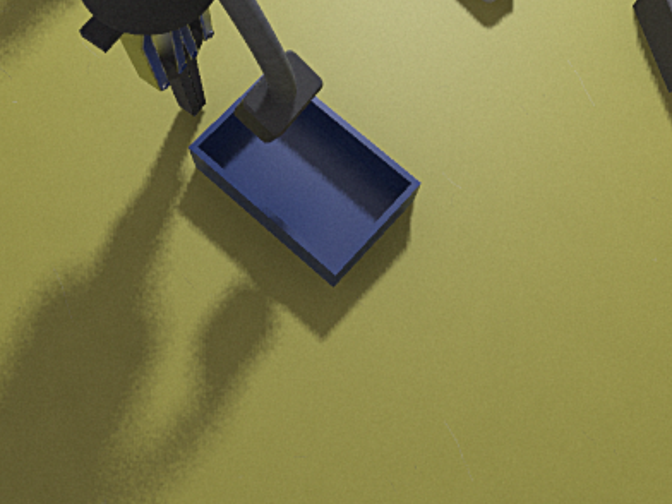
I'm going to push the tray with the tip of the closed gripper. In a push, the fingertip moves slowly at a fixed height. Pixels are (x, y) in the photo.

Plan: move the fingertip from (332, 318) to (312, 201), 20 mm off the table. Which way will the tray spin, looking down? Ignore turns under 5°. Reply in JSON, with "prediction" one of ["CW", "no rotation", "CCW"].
{"prediction": "CCW"}
